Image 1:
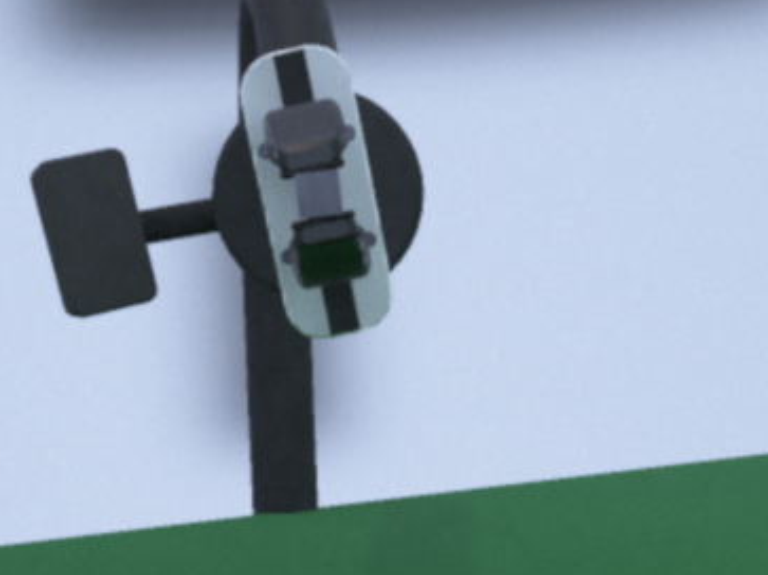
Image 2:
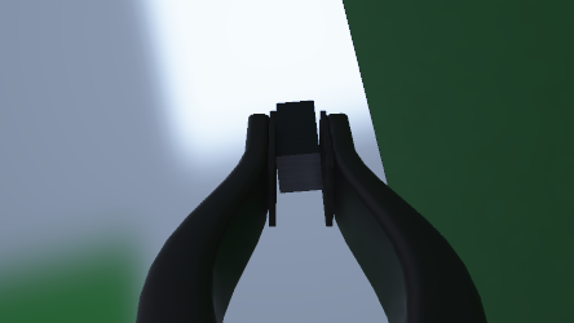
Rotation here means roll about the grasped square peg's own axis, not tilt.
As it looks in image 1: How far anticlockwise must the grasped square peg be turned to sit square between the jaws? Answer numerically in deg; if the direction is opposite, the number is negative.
5

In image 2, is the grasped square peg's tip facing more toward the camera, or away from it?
away

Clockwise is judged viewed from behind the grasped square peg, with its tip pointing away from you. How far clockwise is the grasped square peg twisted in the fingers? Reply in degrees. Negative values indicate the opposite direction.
-5
